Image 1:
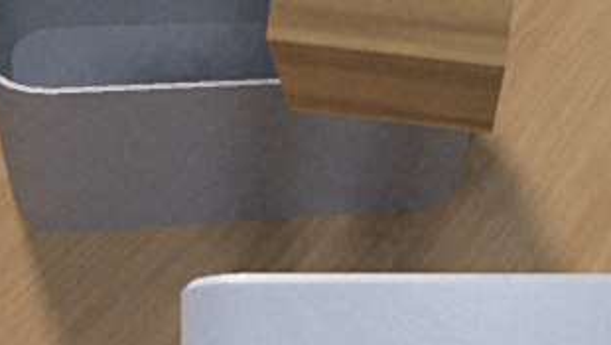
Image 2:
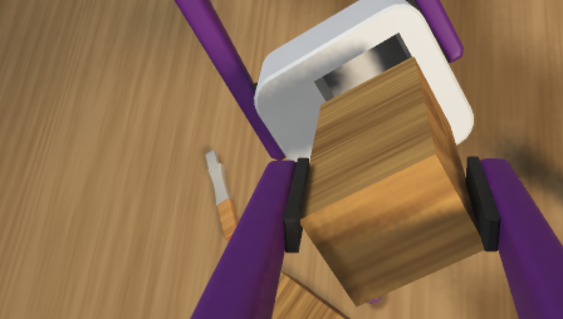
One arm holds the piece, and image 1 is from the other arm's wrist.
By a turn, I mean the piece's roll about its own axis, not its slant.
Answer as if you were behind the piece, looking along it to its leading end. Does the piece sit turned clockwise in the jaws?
No

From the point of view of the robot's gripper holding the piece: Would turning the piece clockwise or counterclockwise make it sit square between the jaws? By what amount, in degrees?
Clockwise, 28°

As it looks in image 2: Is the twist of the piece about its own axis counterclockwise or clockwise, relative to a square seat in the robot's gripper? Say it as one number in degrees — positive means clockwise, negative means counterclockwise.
-28
